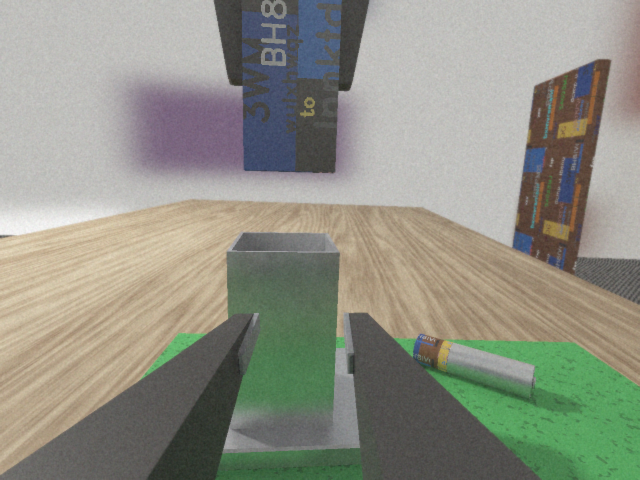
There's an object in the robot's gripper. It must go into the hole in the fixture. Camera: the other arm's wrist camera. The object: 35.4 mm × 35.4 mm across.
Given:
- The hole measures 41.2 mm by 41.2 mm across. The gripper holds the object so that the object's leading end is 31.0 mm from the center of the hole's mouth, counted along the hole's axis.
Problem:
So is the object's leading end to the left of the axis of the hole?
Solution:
No
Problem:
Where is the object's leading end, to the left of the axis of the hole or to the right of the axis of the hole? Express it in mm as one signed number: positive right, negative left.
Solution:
1.9
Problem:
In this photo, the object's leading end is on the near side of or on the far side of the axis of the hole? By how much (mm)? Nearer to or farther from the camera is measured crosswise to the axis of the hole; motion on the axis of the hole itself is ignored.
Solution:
Hard to tell from this view: somewhere between 3.0 mm to the near side and 7.0 mm to the far side. A closer look or another angle would help.
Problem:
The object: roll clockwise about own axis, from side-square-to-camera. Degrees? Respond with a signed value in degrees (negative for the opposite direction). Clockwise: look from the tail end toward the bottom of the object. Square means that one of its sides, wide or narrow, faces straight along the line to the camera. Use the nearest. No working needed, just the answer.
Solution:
-0.3
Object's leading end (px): [289, 171]
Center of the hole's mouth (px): [284, 240]
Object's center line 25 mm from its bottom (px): [290, 111]
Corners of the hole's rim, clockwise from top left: [243, 232], [325, 233], [335, 251], [231, 250]
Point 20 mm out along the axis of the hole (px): [285, 196]
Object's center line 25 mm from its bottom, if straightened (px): [290, 111]
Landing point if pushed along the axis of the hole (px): [288, 241]
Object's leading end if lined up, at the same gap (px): [285, 171]
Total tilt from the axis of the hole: 0.0°
